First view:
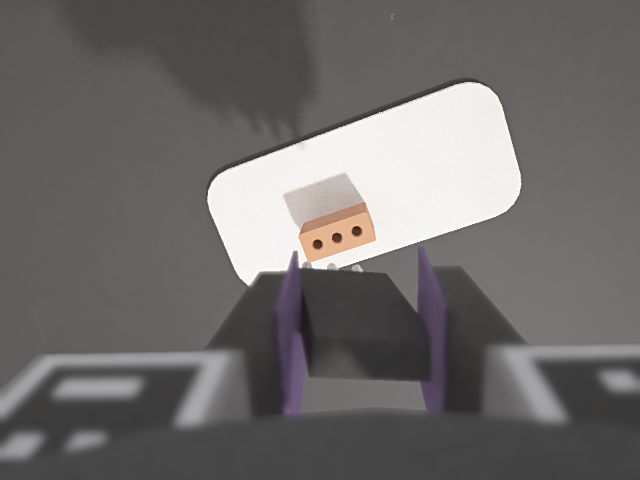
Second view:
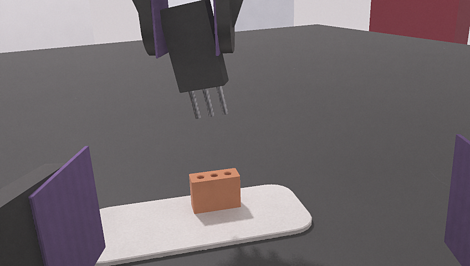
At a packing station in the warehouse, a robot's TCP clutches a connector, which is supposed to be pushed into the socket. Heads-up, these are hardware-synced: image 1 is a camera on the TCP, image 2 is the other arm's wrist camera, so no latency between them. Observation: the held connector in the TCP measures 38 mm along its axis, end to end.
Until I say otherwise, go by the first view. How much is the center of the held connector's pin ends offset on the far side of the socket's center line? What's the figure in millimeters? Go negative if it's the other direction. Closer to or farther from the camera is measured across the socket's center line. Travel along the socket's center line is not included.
0

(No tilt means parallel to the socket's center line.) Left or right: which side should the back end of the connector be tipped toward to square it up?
Left

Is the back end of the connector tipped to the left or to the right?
right

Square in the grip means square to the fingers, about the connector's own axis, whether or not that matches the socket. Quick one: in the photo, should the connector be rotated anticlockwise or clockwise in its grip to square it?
It should be rotated anticlockwise in its grip.

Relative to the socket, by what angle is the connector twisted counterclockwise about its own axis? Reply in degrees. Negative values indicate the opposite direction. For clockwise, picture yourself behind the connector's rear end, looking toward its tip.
-27

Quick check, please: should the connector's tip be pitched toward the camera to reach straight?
Yes

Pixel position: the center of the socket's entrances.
(336, 238)

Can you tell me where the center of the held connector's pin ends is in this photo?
(331, 267)

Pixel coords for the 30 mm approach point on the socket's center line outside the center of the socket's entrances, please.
(331, 279)

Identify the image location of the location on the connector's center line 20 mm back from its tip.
(349, 305)

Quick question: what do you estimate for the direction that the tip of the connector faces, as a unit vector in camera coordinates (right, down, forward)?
[-0.12, -0.26, 0.96]

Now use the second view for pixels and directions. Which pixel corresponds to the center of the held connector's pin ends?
(211, 115)

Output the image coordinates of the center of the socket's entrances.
(214, 175)

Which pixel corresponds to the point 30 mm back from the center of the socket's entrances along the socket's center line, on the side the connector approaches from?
(209, 96)

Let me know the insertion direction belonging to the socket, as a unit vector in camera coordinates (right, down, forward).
[0.03, 0.94, 0.34]

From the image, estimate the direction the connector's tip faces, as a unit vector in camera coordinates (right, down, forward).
[0.22, 0.92, 0.32]

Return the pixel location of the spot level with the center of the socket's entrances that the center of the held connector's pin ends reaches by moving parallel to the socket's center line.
(214, 175)

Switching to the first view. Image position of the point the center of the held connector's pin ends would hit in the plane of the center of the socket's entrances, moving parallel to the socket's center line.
(335, 237)
